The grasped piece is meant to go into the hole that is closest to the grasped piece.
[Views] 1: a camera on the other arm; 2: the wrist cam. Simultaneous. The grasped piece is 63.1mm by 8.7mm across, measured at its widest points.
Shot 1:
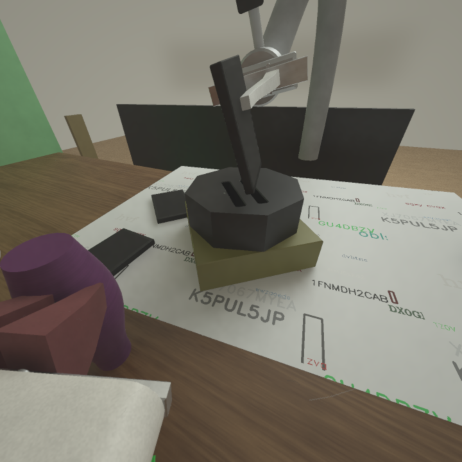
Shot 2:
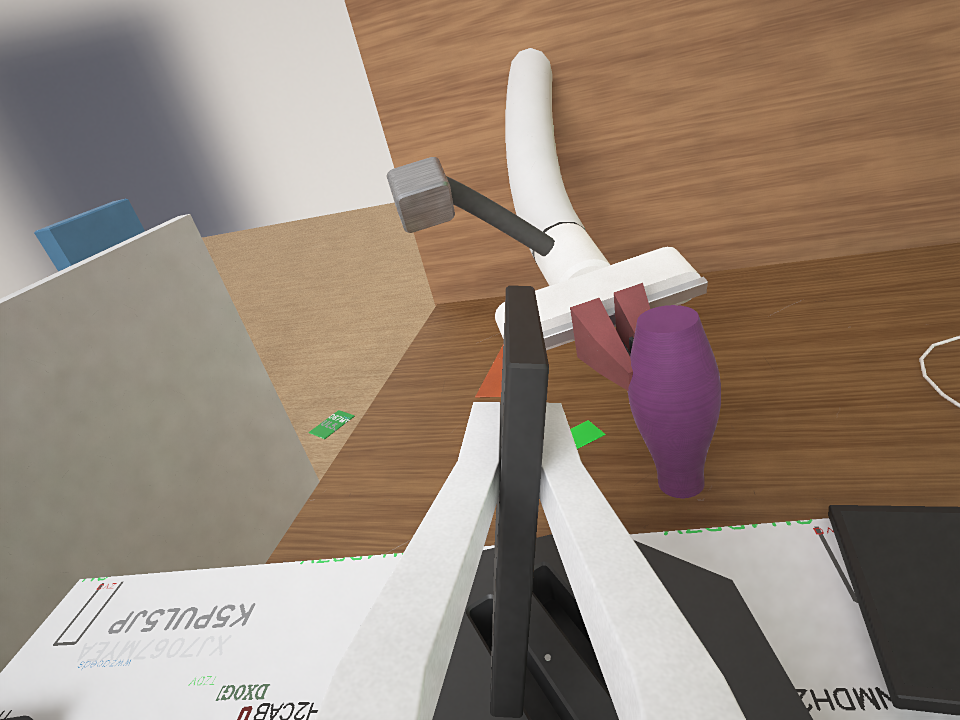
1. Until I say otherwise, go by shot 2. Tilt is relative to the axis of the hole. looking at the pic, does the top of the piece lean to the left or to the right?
right
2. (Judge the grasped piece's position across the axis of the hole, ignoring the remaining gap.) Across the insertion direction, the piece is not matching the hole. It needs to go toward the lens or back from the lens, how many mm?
Toward the lens, 7.3 mm.
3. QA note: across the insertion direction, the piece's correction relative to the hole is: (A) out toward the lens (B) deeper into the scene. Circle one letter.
A
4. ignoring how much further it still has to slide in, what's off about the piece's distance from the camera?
it's too far
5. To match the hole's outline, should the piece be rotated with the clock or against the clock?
against
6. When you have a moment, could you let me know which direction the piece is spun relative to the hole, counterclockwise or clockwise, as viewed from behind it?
Clockwise
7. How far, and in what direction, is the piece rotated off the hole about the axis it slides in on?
29 degrees clockwise
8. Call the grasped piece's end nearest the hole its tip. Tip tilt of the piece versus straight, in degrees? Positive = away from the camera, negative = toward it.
-4°
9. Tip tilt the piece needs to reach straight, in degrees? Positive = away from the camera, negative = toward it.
+4°
